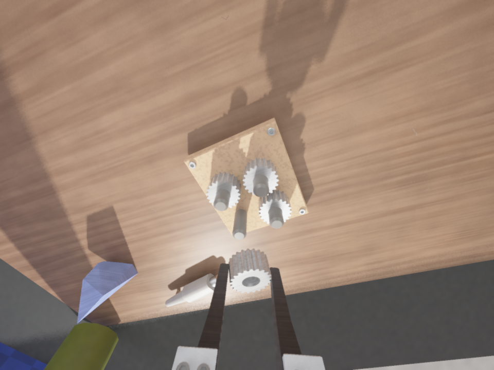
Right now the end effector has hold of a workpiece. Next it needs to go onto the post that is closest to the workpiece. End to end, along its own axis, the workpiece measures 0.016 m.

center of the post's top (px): (239, 236)
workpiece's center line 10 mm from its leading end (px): (249, 274)
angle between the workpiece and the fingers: 10.5°
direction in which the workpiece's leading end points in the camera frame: [-0.12, -0.58, 0.81]
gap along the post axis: 25 mm
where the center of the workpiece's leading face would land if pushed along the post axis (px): (248, 235)
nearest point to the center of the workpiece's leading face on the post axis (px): (237, 261)
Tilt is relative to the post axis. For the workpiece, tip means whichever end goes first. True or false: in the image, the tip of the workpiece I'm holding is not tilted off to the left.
False
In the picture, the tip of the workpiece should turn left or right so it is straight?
right
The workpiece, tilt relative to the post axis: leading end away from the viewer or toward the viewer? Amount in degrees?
3.8° toward
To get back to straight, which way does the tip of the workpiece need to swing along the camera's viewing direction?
Away from the camera
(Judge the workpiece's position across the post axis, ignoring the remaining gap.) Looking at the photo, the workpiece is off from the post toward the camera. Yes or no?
Yes
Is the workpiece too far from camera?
No
